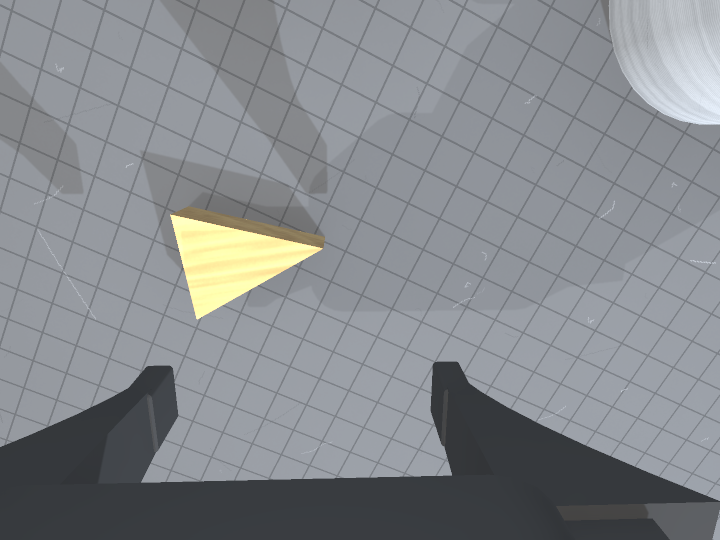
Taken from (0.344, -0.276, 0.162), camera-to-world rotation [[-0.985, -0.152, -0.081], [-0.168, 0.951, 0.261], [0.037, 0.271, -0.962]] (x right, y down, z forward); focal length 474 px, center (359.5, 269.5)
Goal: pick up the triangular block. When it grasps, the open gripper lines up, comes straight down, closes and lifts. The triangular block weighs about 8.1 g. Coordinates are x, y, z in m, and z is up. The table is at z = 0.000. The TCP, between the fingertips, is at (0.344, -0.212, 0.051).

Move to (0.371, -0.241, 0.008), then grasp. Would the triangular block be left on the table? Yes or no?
No

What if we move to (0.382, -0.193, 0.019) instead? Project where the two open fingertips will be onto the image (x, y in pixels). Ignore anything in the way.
(85, 376) and (288, 373)

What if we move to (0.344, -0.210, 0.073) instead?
(142, 451) and (447, 445)

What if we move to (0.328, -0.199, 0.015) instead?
(256, 375) and (448, 372)

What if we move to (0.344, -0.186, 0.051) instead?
(169, 476) and (411, 471)
